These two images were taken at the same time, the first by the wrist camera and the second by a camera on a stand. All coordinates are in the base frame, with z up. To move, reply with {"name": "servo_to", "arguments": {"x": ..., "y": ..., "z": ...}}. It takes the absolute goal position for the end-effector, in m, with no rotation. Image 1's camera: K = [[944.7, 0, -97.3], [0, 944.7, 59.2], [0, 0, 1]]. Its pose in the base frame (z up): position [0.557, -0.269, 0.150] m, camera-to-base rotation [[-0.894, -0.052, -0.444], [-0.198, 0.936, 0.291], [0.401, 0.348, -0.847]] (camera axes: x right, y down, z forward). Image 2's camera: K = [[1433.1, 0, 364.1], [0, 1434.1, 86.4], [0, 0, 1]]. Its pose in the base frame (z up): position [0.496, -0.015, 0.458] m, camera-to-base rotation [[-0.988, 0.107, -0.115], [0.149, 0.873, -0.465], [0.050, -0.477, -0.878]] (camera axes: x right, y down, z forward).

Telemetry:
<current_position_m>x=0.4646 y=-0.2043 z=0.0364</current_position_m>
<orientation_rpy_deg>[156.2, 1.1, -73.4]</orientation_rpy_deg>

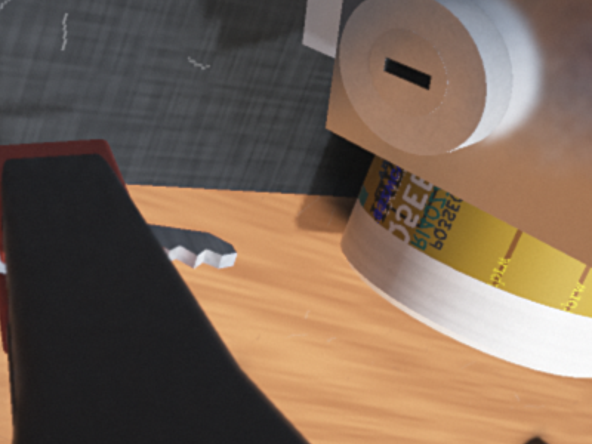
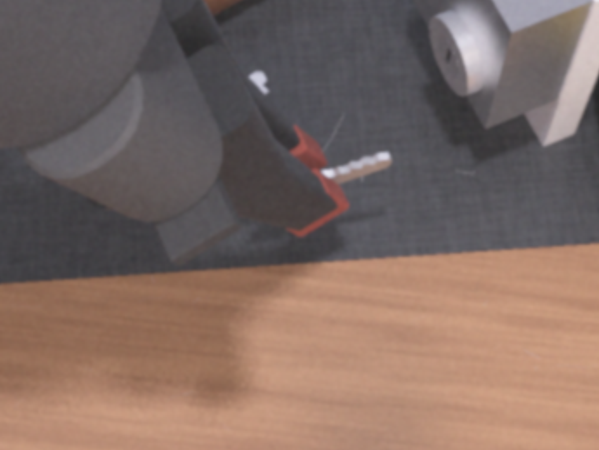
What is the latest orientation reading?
[156.2, 1.1, -73.4]
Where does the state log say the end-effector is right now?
x=0.4646 y=-0.2043 z=0.0364
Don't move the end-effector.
{"name": "servo_to", "arguments": {"x": 0.4646, "y": -0.2043, "z": 0.0364}}
